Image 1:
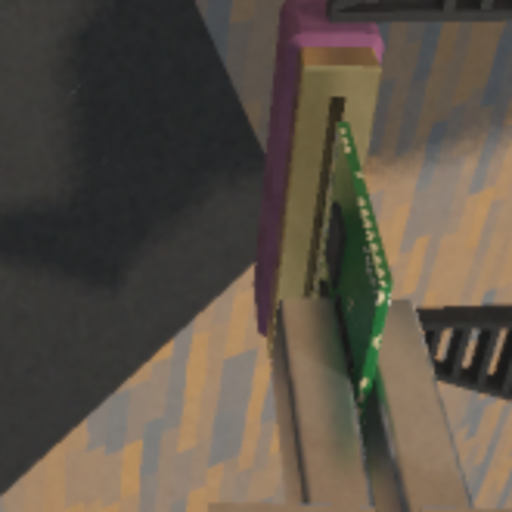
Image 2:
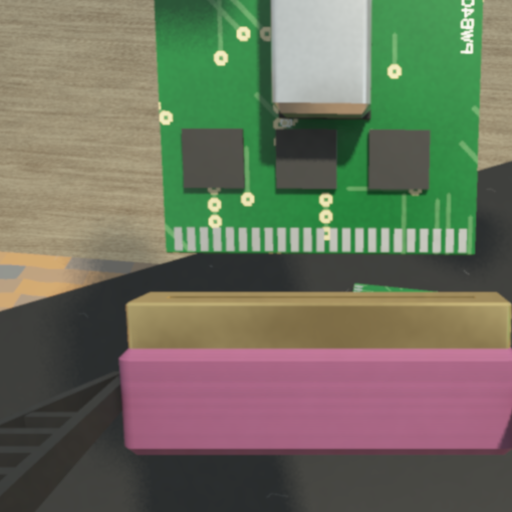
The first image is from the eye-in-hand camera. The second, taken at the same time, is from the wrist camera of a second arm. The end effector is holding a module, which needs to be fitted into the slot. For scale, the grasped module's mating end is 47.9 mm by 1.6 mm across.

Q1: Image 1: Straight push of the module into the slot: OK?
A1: Yes. It's lined up and straight, so slide it straight in.
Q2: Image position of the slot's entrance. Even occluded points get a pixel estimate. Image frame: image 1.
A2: (318, 231)
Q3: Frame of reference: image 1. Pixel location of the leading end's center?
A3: (322, 255)
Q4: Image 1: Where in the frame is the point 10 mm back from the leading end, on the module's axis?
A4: (330, 293)
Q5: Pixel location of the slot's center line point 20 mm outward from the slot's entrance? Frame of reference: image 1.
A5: (333, 306)
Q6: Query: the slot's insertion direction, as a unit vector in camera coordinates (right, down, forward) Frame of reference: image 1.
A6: [0.04, -0.66, 0.75]
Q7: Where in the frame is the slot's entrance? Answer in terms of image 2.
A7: (321, 297)
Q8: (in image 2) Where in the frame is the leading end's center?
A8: (320, 253)
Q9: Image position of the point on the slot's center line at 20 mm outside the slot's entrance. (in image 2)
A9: (319, 167)
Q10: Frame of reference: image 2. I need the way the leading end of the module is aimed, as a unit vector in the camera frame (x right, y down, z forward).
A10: [-0.01, 0.98, 0.19]
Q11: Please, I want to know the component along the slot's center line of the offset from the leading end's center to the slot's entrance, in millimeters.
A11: 6.9 mm
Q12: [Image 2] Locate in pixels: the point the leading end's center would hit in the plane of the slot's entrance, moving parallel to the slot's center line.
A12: (321, 297)
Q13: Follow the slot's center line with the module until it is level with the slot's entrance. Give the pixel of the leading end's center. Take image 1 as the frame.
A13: (318, 231)
